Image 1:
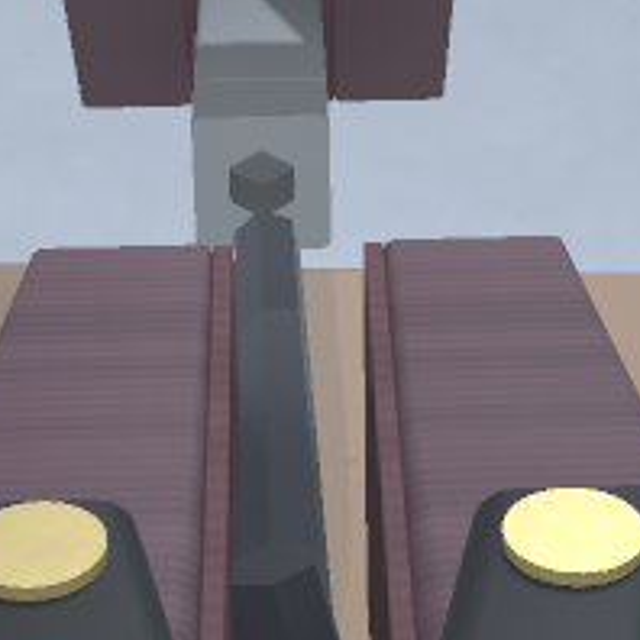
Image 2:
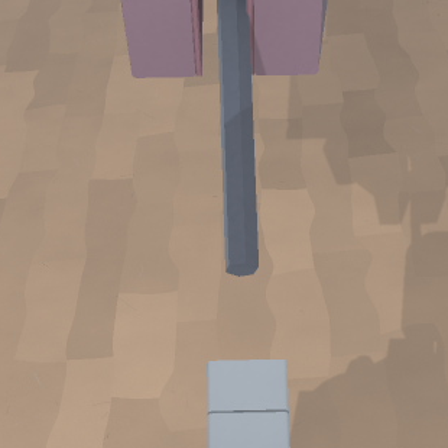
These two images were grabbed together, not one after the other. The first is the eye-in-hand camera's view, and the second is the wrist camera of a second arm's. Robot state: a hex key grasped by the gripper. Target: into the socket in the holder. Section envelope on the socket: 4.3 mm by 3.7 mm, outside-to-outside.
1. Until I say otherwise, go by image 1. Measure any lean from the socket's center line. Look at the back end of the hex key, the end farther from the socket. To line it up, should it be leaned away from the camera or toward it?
Away
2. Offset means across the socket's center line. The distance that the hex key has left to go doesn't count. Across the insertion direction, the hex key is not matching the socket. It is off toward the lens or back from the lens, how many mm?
Toward the lens, 2 mm.
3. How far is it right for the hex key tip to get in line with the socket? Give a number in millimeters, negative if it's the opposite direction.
0
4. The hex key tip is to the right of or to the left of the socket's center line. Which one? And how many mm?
0 mm
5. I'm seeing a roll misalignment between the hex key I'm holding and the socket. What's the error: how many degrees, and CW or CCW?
12° CCW
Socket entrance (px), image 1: (262, 183)
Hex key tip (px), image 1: (266, 240)
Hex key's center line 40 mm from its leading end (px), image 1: (280, 533)
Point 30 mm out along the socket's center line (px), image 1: (263, 449)
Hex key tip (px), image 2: (242, 271)
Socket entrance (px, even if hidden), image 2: (247, 378)
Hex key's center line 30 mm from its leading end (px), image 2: (233, 14)
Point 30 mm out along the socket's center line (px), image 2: (241, 136)
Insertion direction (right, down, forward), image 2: [0.02, 0.93, -0.38]
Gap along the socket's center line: 12 mm
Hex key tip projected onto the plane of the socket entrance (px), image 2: (244, 370)
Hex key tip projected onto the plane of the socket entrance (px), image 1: (265, 153)
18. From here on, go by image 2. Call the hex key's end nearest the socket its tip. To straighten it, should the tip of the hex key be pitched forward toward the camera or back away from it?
The tip should be pitched forward toward the camera.
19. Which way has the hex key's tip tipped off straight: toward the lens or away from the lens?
Away from the lens, by 10°.
